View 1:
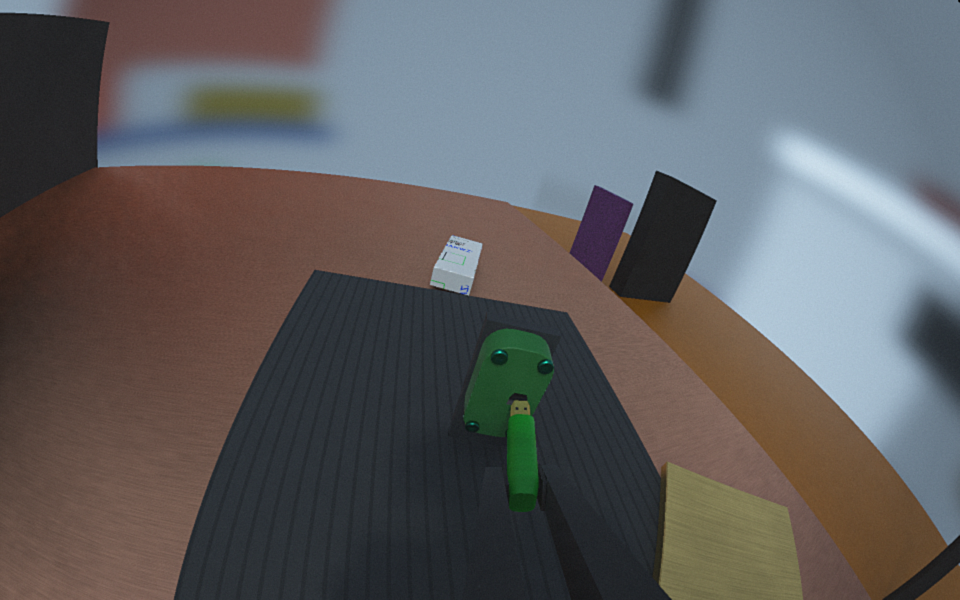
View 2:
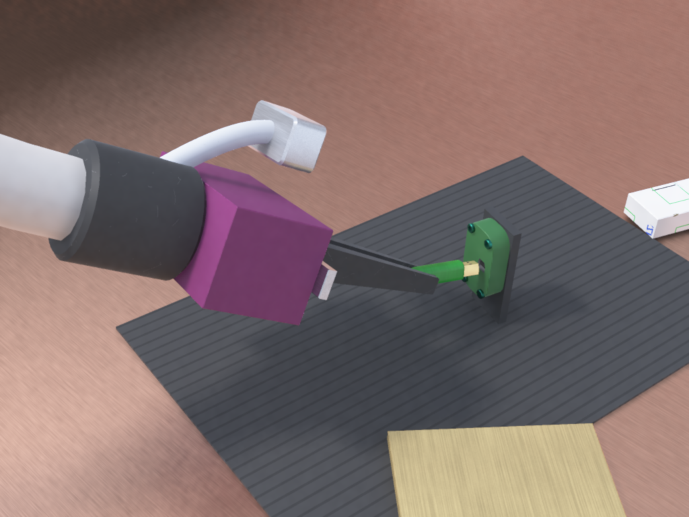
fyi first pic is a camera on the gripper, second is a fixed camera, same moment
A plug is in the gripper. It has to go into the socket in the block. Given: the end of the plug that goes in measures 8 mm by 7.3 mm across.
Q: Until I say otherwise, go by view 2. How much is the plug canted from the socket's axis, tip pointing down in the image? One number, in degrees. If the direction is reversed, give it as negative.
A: +8

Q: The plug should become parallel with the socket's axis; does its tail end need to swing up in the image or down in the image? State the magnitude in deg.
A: 8° down

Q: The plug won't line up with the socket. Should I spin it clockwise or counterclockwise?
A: Spin it 15° clockwise.

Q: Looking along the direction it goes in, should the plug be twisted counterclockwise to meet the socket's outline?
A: No.

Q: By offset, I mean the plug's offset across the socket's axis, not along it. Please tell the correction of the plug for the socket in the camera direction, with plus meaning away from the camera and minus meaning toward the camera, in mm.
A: +0.7 mm

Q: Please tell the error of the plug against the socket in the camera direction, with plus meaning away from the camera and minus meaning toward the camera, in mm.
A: -0.7 mm
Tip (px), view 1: (520, 407)
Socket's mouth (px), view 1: (517, 399)
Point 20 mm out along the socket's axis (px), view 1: (521, 434)
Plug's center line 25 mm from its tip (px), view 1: (521, 447)
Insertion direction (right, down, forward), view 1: [0.02, -0.48, 0.88]
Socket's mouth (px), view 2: (481, 265)
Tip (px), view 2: (476, 267)
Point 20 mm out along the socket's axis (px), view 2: (456, 273)
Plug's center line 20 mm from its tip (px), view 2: (450, 271)
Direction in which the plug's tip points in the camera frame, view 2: [0.91, -0.14, 0.38]
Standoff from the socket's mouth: 0.0048 m
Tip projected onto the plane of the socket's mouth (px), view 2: (481, 265)
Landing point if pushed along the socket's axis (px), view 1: (519, 399)
